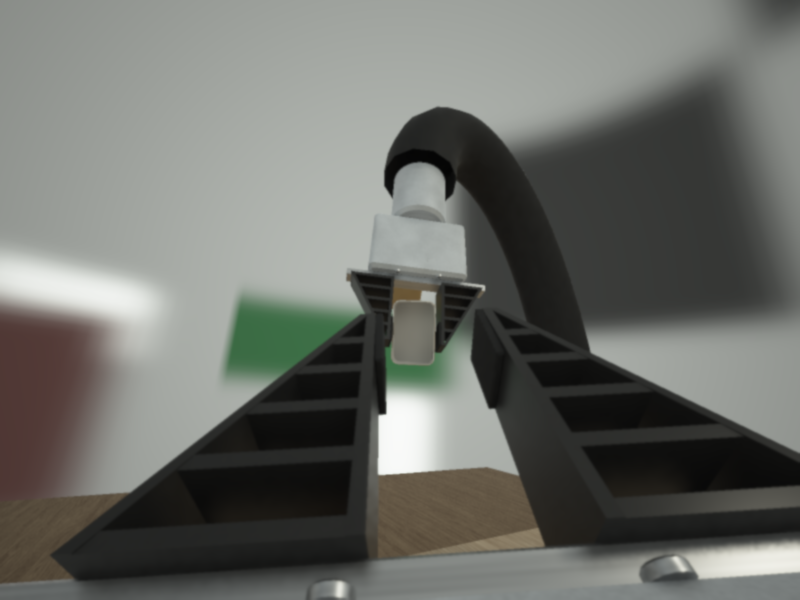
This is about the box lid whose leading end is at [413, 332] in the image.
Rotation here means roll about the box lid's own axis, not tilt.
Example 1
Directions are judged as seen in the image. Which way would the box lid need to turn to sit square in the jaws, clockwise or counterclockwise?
clockwise
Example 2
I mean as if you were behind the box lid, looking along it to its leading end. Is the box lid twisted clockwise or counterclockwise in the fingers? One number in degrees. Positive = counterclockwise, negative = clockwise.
-4
